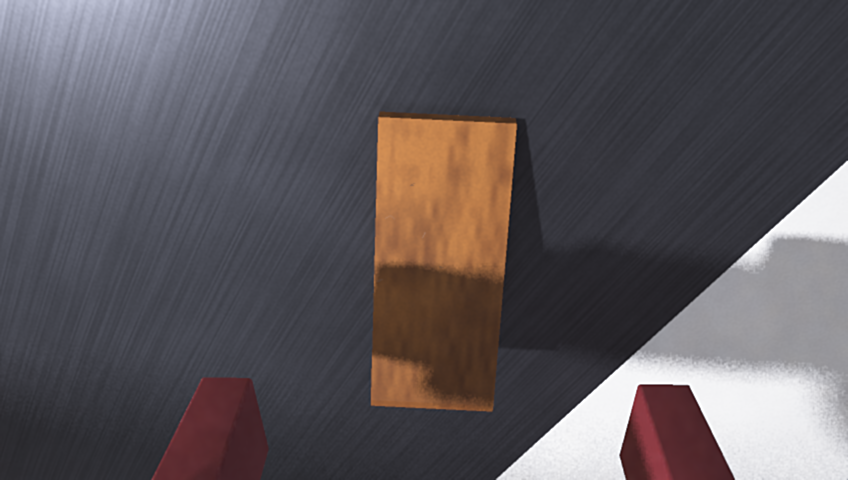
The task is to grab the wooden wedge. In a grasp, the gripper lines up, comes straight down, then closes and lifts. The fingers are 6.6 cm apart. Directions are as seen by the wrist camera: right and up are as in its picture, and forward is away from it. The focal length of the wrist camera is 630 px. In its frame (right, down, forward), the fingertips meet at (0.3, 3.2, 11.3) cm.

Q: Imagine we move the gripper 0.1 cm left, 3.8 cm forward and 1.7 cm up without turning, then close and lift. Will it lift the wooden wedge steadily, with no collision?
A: Yes

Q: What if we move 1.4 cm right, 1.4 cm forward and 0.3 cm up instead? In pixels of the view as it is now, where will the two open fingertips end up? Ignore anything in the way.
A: (345, 383) and (672, 388)
